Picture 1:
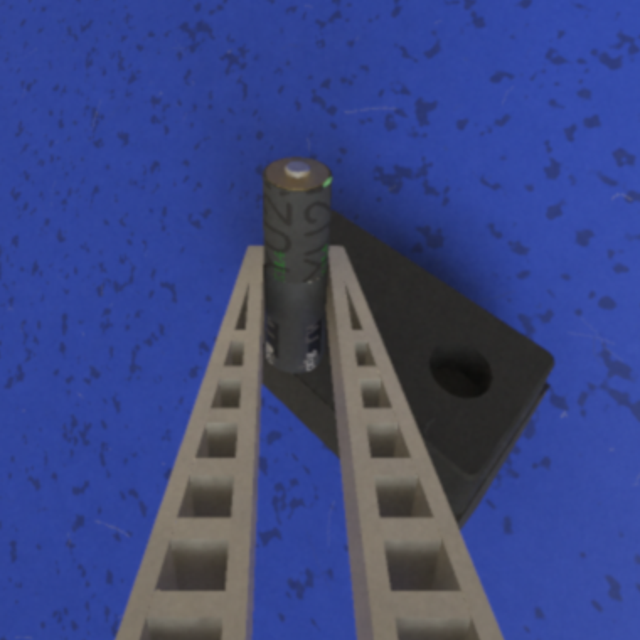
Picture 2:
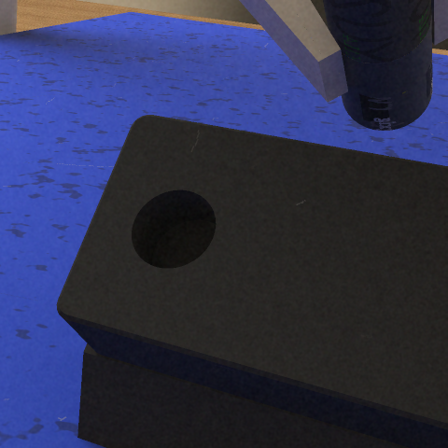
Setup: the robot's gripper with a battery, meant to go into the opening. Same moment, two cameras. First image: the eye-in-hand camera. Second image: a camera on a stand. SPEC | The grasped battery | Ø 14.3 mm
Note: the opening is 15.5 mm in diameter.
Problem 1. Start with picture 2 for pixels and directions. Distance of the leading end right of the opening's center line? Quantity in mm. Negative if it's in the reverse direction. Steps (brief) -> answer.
Leading end at (386, 91), opening at (173, 228)
Gap along the axis ≈ 7.3 mm
Pushed straight in, it lands at (392, 113)
Its miss has a component of 247.3 px right
Scale that way ≈ 5.93 px/mm
Offset = 247.3 / 5.93 = 41.7 mm
Final answer: 41.7
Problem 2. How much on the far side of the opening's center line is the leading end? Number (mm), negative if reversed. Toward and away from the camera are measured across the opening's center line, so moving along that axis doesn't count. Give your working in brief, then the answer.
Picture 2: leading end at (386, 91), opening at (173, 228)
Picture 1: leading end at (294, 350), opening at (460, 368)
Let g be the gap along the axis, d the offset away from picture 2's camera, and s the offset to the right in picture 2
s ≈ 41.7 mm
In picture 2 it looks -0.3 mm out along the axis: 0.51 g + 0.84 d - 0.16 s = -0.3
In picture 1 it looks -12.9 mm out along the axis: 0.57 g - 0.74 d - 0.35 s = -12.9
Solving: g = 7.2 mm, d = 3.2 mm
Final answer: 3.2
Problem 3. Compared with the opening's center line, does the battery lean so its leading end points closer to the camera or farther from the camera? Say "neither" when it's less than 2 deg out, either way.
farther
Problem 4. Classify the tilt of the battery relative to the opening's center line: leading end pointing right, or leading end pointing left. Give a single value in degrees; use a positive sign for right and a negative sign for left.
-1
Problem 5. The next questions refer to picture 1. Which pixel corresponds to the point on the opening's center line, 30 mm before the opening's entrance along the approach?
(487, 293)
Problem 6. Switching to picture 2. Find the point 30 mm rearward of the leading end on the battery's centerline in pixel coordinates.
(377, 8)
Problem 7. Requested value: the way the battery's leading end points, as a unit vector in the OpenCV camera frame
[0.35, 0.26, 0.90]
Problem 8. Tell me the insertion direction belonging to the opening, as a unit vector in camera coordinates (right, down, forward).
[0.42, 0.40, 0.82]
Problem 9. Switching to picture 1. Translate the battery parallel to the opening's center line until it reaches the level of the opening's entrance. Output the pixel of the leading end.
(293, 366)
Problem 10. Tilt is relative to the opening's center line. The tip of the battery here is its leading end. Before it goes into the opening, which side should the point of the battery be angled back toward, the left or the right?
It should be angled back toward the left.
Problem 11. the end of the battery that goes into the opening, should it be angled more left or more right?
left
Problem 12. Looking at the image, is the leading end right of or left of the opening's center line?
left
